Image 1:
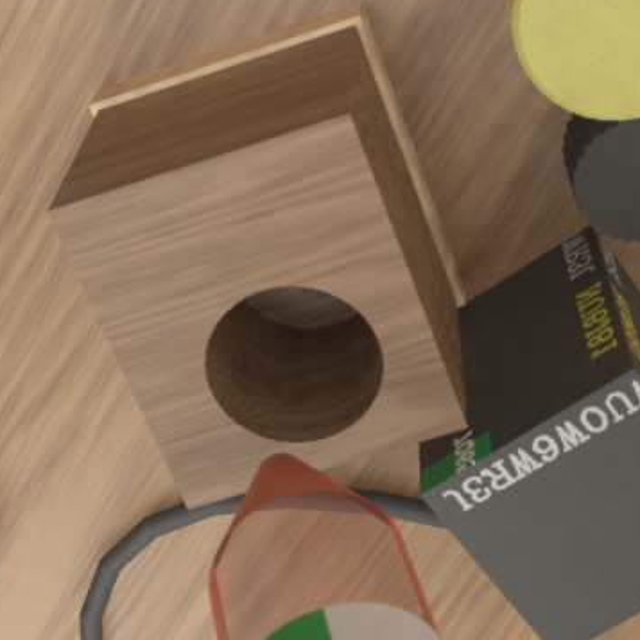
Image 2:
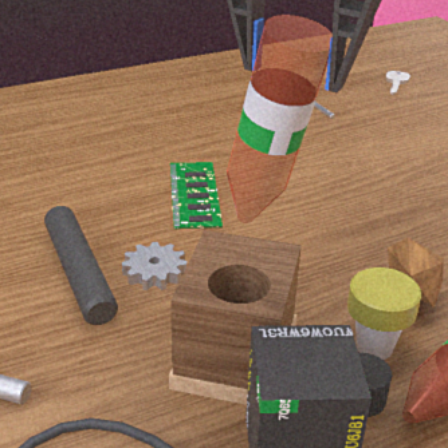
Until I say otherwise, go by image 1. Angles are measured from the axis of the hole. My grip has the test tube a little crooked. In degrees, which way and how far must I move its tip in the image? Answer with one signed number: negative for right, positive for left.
-13°
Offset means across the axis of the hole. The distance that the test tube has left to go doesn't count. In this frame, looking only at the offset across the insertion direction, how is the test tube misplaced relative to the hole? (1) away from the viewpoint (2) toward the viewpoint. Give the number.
2
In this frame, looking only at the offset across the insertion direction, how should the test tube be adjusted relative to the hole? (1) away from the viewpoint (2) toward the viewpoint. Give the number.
1
